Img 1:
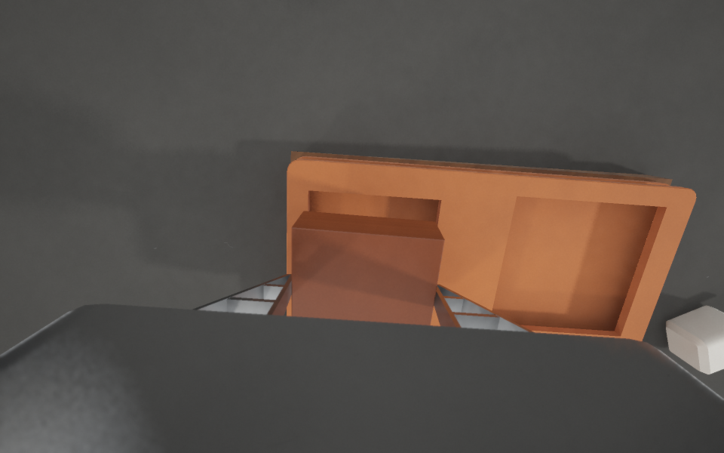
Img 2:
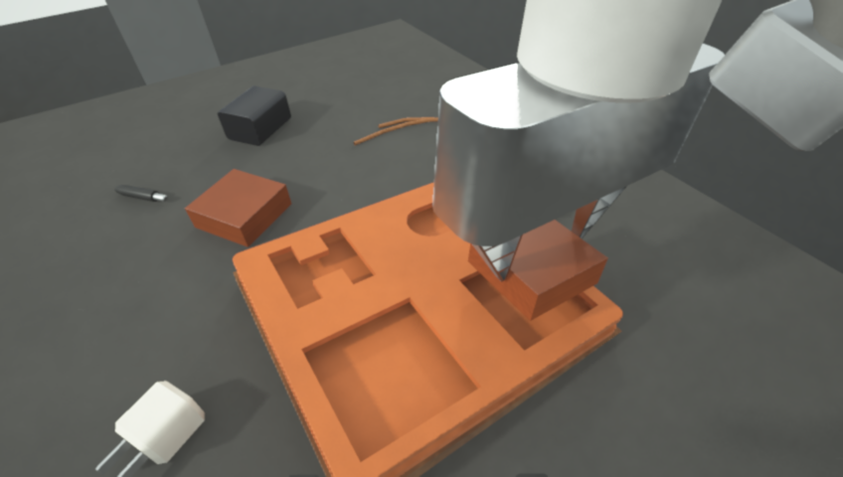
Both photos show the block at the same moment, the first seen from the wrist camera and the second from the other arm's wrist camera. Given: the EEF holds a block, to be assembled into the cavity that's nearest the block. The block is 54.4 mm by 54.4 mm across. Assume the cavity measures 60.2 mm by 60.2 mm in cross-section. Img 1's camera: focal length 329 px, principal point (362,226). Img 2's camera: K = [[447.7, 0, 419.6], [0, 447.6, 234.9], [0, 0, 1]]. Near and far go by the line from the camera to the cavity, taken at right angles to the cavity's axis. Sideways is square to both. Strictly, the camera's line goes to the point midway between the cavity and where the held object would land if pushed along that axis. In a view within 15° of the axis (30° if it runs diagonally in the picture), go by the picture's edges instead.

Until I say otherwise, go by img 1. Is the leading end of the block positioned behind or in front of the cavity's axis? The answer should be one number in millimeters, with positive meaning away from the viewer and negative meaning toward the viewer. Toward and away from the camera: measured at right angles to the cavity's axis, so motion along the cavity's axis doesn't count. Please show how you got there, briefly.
Img 1: leading end at (364,274), cavity at (369,257)
Img 2: leading end at (531,272), cavity at (527,292)
Let g be the gap along the axis, d the offset away from img 1's camera, and s the offset to the right in img 1
s ≈ -2.7 mm
In img 1 it looks 7.6 mm out along the axis: 0.39 g + 0.92 d + 0.02 s = 7.6
In img 2 it looks 12.0 mm out along the axis: 0.68 g + 0.36 d - 0.64 s = 12.0
Solving: g = 13.8 mm, d = 2.5 mm
Answer: 2.5

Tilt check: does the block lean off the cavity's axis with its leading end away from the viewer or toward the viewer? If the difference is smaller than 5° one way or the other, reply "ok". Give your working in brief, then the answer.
If it were straight, the block would be seen about 26° from end-on
It's seen about 28° from end-on
Its tail end leans 28 - 26 = 2° away from the viewer, so its leading end points toward the viewer
Answer: ok

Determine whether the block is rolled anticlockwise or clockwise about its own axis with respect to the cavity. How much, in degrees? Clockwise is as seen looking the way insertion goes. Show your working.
Across its leading end, its midline runs from (303,269) to (426,279)
Matched to the cavity, that would run from (303,269) to (426,279)
So it's rolled about 0°
Answer: 0°

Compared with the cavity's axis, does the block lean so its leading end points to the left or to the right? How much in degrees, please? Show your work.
Leading end at (364,274)
20 mm back along its center line: (362,299)
If it were straight, that would be at (364,297)
The difference has a component of 2.0 px to the left
At about 2.61 px/mm, that's 2.0 / 2.61 = 0.8 mm
Its tail end leans asin(0.8 / 20) = 2° that way, so its leading end points to the right
Answer: 2° right

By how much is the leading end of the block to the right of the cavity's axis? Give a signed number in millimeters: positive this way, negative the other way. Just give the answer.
-2.7
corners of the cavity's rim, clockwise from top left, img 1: (308,190), (441,200), (424,316), (305,308)
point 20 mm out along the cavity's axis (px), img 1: (370,275)
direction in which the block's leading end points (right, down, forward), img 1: [0.04, -0.33, 0.94]
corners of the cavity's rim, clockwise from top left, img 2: (458,279), (529,245), (598,305), (524,350)
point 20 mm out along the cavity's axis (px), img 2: (533,270)
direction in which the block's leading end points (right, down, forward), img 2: [-0.04, 0.77, 0.64]
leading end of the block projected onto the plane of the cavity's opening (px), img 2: (526,287)
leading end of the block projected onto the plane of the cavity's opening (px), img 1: (364,262)

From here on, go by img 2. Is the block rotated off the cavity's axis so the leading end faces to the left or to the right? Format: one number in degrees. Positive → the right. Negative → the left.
1
